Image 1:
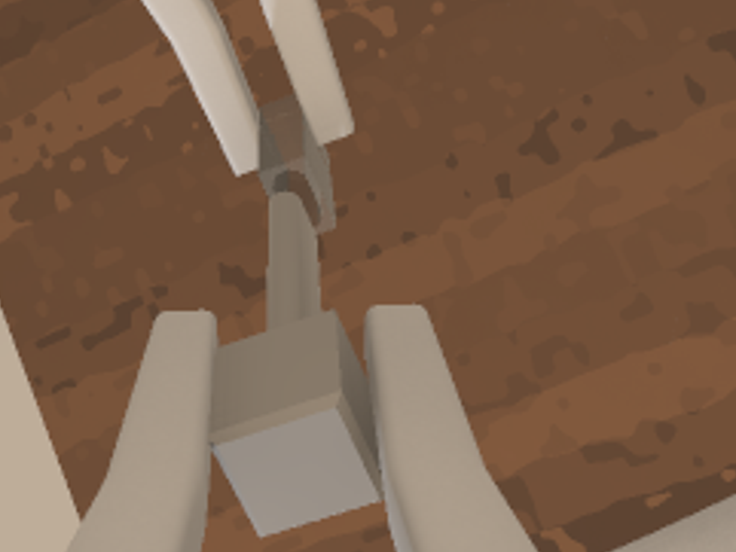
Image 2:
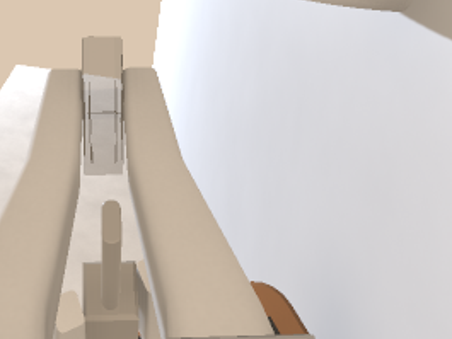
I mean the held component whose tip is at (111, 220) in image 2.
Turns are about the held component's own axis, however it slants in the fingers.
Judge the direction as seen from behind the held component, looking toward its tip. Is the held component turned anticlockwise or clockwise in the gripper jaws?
anticlockwise

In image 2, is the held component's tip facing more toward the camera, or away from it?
toward
